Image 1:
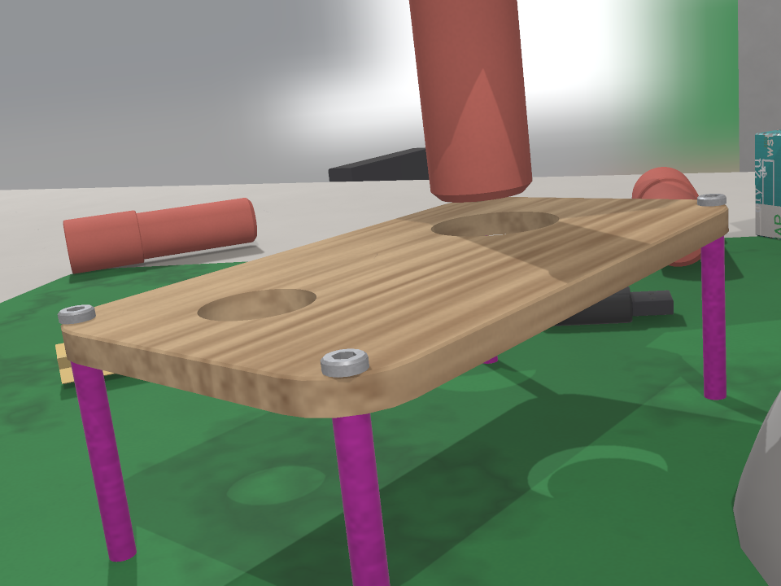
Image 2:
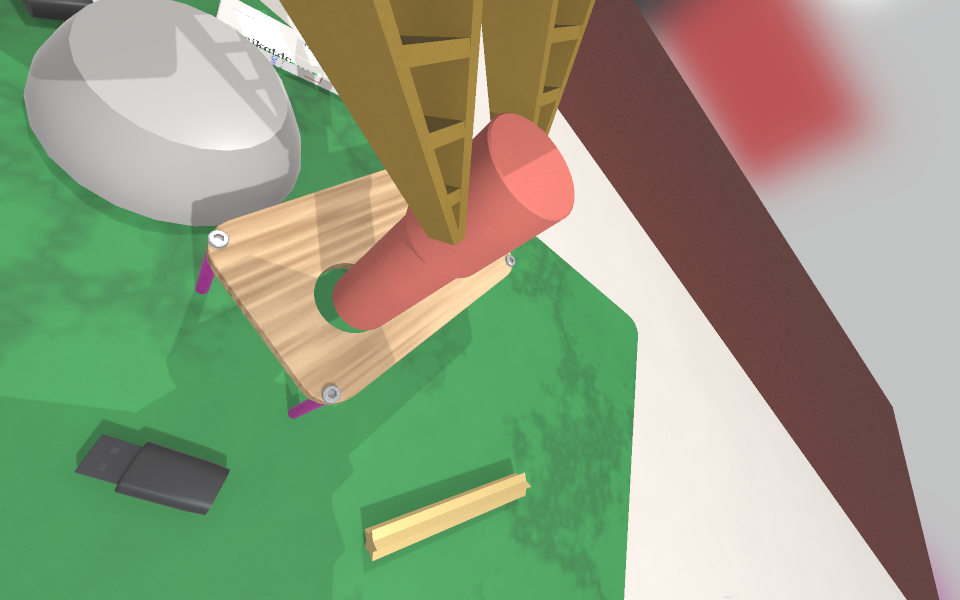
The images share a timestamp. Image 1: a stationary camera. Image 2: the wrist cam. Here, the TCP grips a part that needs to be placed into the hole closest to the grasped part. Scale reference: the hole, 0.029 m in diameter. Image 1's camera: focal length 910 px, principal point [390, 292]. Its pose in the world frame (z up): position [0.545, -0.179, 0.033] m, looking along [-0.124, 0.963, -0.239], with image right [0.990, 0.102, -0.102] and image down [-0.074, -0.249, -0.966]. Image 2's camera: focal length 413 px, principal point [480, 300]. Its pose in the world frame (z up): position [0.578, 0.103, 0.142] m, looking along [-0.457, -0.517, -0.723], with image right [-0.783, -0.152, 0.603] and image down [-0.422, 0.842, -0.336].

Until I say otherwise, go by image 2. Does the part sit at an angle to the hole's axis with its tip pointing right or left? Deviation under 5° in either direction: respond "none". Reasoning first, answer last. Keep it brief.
Tip at [361, 302]
50 mm back along its center line: [432, 245]
If it were straight, that would be at [429, 244]
The difference has a component of 3.3 px right
At about 3.18 px/mm, that's 3.3 / 3.18 = 1.0 mm
Its rear end leans asin(1.0 / 50) = 1° that way, so its tip points left
Answer: none

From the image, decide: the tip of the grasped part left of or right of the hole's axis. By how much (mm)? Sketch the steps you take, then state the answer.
Tip at [361, 302], hole at [352, 297]
Gap along the axis ≈ 6.3 mm
Pushed straight in, it lands at [355, 307]
Its miss has a component of 4.1 px right
Scale that way ≈ 2.57 px/mm
Offset = 4.1 / 2.57 = 1.6 mm
Answer: Right, 1.6 mm

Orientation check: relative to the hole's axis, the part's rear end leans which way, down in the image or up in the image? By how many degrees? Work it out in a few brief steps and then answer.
Tip at [361, 302]
50 mm back along its center line: [432, 245]
If it were straight, that would be at [429, 244]
The difference has a component of 0.0 px down in the image
At about 2.94 px/mm, that's 0.0 / 2.94 = 0.0 mm
Its rear end leans asin(0.0 / 50) = 0° that way
Answer: 0°

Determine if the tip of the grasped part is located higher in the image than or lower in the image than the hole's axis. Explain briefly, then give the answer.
Tip at [361, 302], hole at [352, 297]
Gap along the axis ≈ 6.3 mm
Pushed straight in, it lands at [355, 307]
Its miss has a component of 9.1 px down in the image
Scale that way ≈ 2.36 px/mm
Offset = 9.1 / 2.36 = 3.9 mm
Answer: Lower

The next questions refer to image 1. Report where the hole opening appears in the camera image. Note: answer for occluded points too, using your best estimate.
[494, 223]

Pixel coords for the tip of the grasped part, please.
[482, 194]

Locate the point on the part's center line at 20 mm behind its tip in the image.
[473, 106]

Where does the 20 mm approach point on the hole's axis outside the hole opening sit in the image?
[487, 134]

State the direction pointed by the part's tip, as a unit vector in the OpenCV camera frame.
[0.12, 0.96, 0.24]

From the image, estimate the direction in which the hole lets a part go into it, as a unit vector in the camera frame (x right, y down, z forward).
[0.10, 0.97, 0.24]

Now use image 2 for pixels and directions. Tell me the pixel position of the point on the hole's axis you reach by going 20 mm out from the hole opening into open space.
[373, 278]

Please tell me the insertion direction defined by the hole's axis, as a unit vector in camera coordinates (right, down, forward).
[-0.60, 0.34, 0.72]

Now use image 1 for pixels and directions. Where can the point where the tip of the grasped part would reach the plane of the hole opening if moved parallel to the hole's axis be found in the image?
[484, 221]
